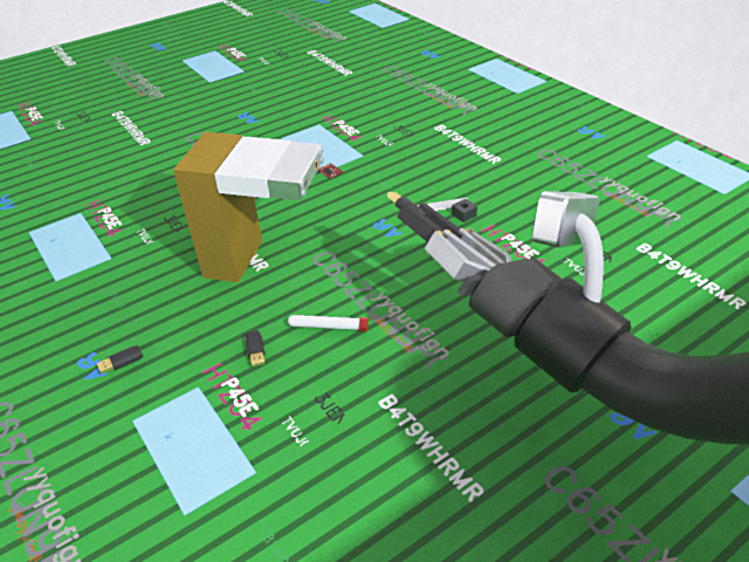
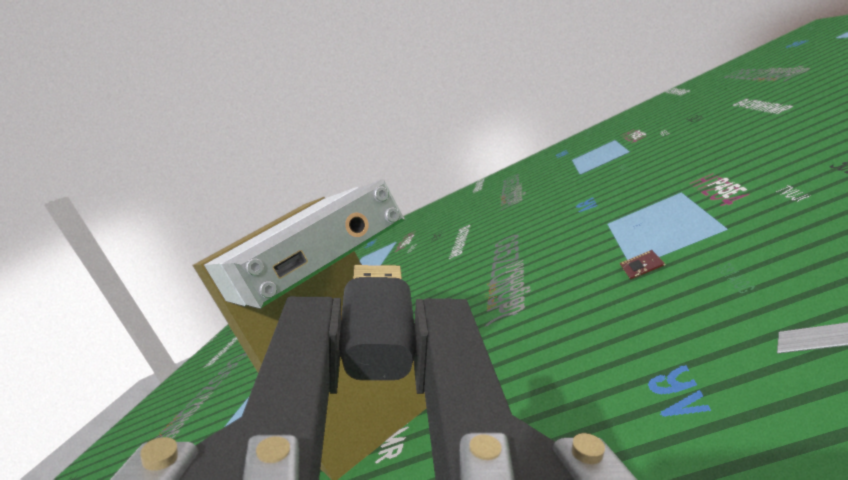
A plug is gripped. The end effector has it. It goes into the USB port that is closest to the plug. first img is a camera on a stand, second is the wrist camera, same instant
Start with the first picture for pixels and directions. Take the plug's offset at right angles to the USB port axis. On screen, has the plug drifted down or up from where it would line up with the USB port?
Down
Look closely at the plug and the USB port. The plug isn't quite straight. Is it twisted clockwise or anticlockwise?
clockwise
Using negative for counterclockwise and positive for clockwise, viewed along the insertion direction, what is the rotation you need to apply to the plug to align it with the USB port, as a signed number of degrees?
-26.5°
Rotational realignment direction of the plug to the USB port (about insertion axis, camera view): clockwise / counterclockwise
counterclockwise
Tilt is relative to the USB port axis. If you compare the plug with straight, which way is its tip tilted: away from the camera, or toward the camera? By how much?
Away from the camera, 20.5 degrees
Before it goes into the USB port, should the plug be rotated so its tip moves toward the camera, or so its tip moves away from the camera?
It should be rotated so its tip moves toward the camera.
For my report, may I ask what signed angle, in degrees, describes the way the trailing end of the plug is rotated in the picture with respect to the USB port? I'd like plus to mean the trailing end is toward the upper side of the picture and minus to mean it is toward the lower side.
-28.0°
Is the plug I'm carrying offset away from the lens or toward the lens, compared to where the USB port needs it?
It's offset away from the lens.
